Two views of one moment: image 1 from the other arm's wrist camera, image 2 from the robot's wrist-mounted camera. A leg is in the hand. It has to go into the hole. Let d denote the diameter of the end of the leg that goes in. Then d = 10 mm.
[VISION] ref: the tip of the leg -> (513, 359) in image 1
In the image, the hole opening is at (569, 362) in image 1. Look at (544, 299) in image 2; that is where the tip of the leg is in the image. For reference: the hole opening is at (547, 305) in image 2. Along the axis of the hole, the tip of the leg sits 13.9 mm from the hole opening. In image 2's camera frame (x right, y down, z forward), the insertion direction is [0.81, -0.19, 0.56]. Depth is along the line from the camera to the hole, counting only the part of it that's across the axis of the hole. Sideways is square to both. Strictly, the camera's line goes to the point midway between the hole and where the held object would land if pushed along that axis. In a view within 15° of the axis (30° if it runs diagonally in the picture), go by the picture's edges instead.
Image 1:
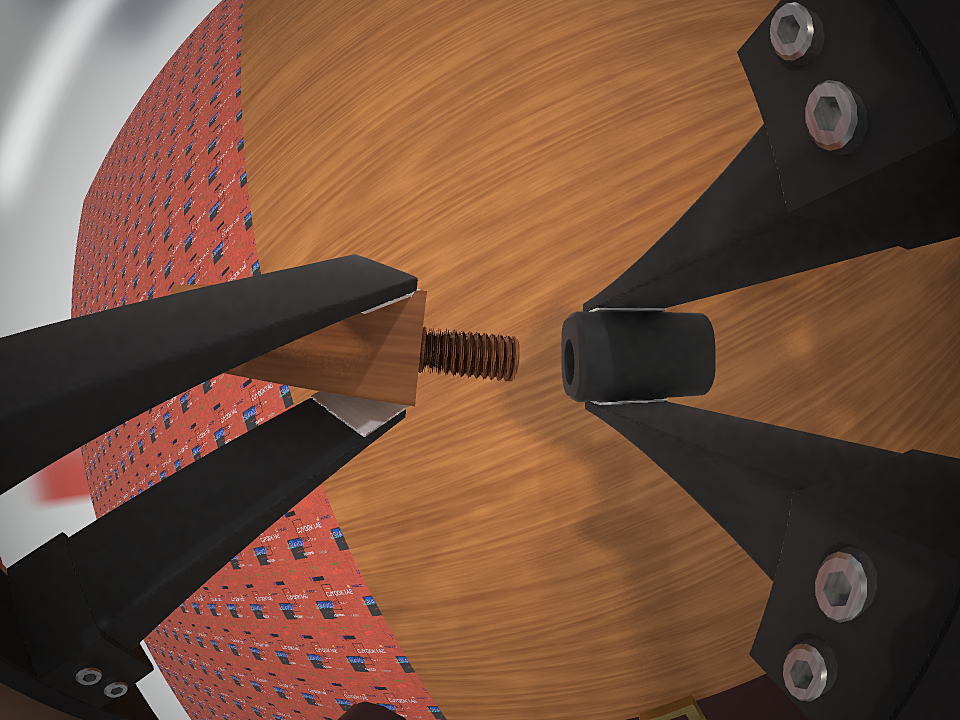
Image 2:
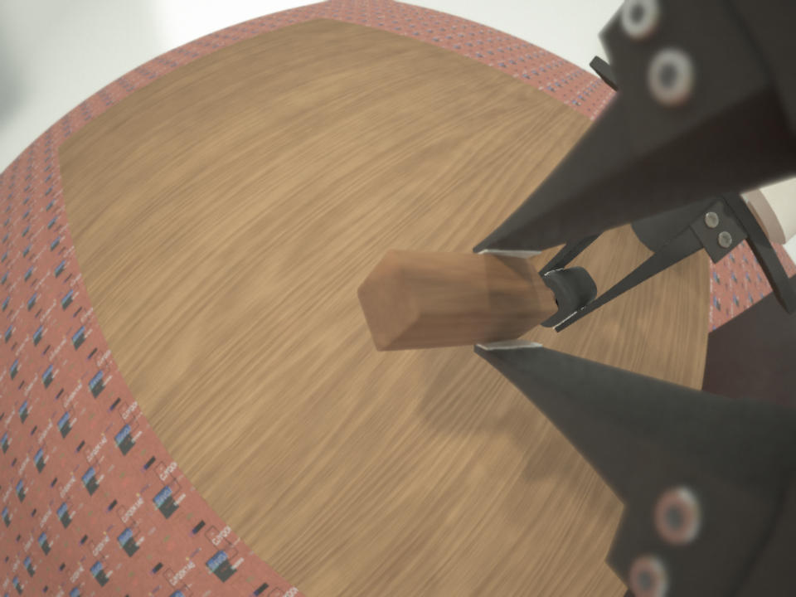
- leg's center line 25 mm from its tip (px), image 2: (511, 299)
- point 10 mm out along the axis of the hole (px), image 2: (536, 310)
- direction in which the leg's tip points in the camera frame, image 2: [0.78, 0.00, 0.63]
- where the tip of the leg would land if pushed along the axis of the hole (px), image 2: (559, 292)
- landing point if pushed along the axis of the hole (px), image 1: (577, 357)

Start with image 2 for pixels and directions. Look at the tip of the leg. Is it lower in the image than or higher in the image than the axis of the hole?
higher

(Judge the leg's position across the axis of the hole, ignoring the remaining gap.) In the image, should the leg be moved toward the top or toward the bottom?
Bottom

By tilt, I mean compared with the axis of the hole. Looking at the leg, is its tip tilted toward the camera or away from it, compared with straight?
away

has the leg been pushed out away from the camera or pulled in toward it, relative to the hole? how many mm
pulled in toward the camera, 8 mm

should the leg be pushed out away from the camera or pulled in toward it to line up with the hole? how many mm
pushed out away from the camera, 8 mm

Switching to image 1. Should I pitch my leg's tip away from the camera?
No.

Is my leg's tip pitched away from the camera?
Yes.
